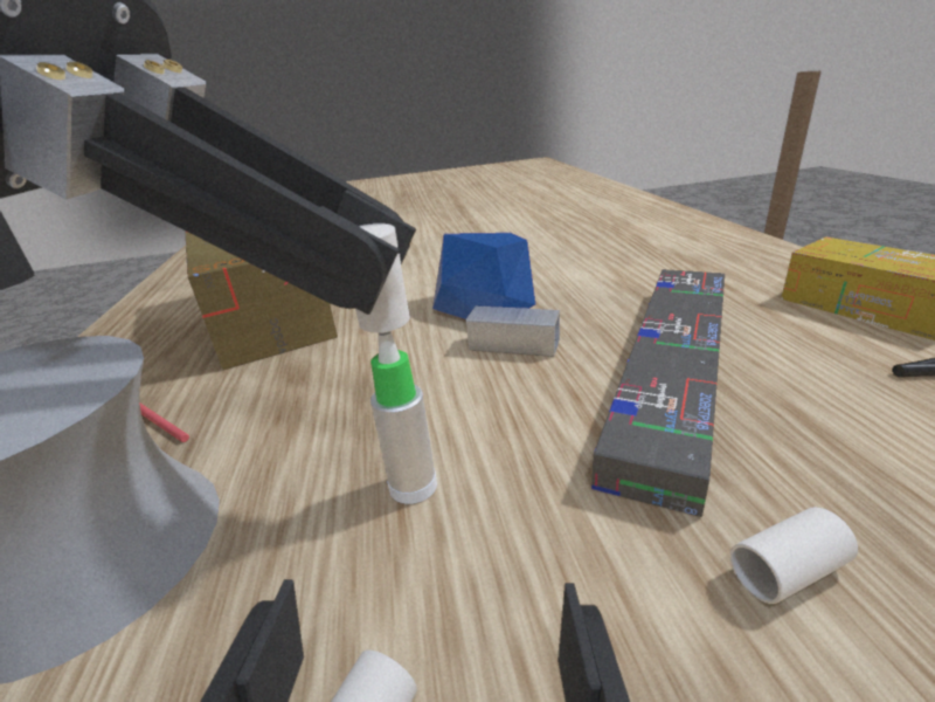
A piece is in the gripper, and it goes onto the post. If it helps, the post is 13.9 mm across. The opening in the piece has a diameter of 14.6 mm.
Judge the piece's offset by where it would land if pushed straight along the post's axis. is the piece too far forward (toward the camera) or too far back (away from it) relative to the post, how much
too far back, 3 mm

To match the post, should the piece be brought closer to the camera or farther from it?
Closer

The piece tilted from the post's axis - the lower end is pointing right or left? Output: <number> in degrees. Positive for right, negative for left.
0.8
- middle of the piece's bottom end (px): [384, 321]
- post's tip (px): [384, 332]
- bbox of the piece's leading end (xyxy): [359, 310, 409, 333]
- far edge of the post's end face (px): [383, 330]
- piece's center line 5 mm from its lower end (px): [381, 307]
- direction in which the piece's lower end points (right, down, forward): [0.10, 0.86, 0.51]
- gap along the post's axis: 2 mm
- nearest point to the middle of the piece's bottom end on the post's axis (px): [383, 326]
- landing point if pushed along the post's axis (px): [385, 327]
